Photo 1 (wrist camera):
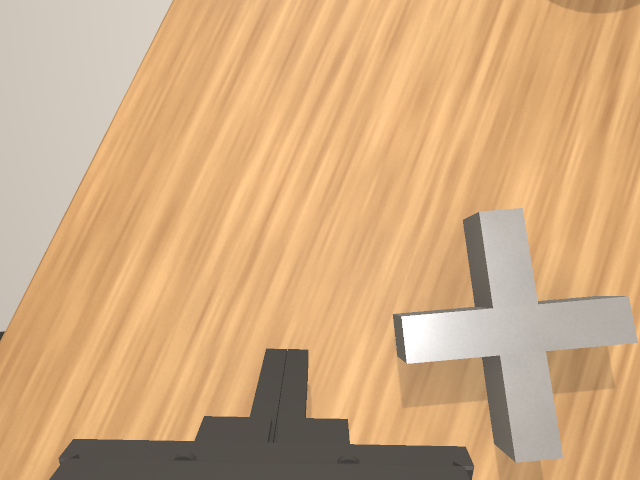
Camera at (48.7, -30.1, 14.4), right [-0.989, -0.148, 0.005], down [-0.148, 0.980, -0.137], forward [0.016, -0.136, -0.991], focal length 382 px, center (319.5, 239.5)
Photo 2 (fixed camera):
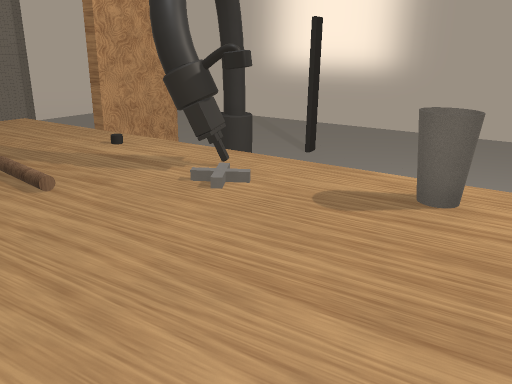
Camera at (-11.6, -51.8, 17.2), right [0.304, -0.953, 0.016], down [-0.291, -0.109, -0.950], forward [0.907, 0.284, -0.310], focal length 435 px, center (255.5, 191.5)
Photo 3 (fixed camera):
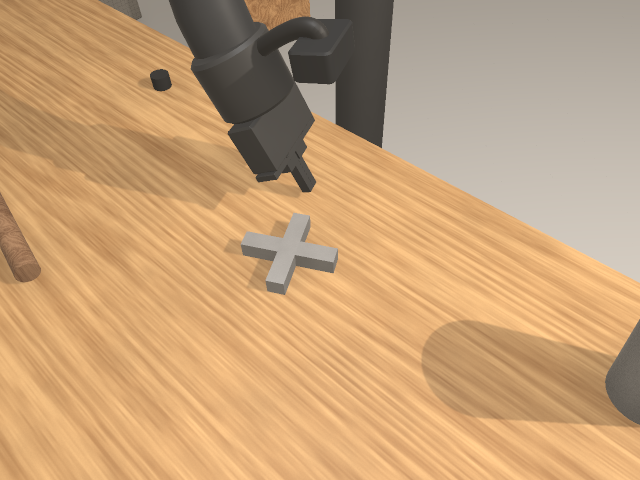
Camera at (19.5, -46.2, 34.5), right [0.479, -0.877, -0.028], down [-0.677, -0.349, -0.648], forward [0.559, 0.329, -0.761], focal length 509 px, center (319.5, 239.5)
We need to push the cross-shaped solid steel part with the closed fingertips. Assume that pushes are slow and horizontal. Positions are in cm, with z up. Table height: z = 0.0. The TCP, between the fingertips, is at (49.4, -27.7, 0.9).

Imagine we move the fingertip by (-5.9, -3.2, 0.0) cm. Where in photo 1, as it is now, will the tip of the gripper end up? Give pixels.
(468, 291)

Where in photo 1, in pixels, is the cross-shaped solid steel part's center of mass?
(508, 327)

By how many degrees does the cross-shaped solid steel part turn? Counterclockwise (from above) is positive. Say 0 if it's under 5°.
-17
